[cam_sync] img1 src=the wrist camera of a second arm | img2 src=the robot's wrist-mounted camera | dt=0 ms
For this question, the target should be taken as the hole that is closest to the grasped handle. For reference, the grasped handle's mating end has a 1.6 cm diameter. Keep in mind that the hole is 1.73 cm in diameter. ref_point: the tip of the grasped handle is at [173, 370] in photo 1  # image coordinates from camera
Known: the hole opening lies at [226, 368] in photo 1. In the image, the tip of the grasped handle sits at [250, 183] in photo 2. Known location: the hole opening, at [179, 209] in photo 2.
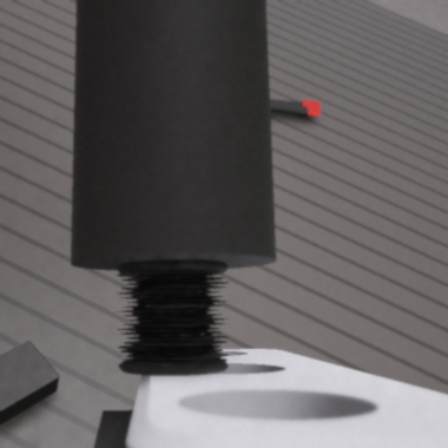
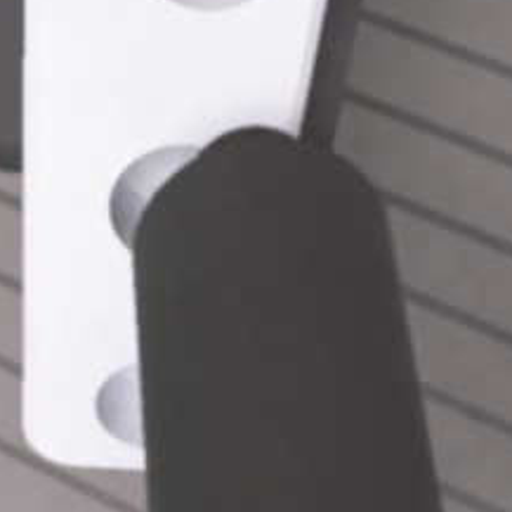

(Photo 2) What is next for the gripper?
Move the grasped handle 8.8 mm left and 2.6 mm away from the camera. Then slide it straight in.
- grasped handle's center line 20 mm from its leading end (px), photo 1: [172, 227]
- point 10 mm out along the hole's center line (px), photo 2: [181, 258]
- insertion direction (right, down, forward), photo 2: [0.01, -0.74, 0.67]
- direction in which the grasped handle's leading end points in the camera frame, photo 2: [0.01, -0.74, 0.68]
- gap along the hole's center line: 0.2 mm
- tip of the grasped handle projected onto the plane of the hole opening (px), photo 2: [250, 182]
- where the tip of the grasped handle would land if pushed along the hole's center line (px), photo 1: [173, 371]
